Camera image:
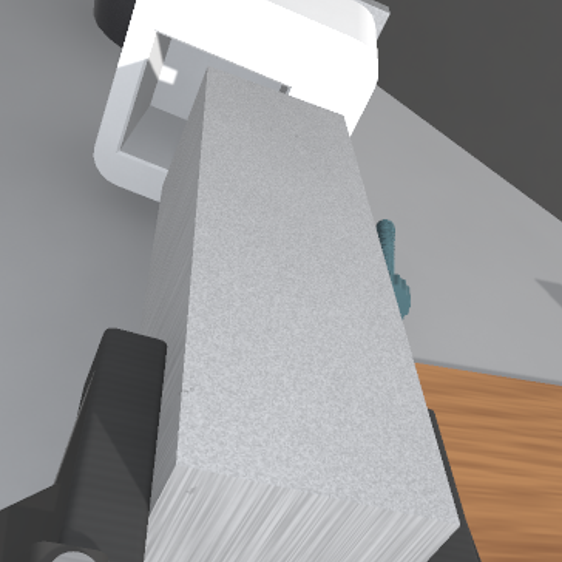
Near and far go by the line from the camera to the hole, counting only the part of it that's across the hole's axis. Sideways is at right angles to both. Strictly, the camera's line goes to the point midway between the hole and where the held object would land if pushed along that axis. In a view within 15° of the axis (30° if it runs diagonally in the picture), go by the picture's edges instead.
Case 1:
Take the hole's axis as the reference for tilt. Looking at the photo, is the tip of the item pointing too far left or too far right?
It's pointing too far left.
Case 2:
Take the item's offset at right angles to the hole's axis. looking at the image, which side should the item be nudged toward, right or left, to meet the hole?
left
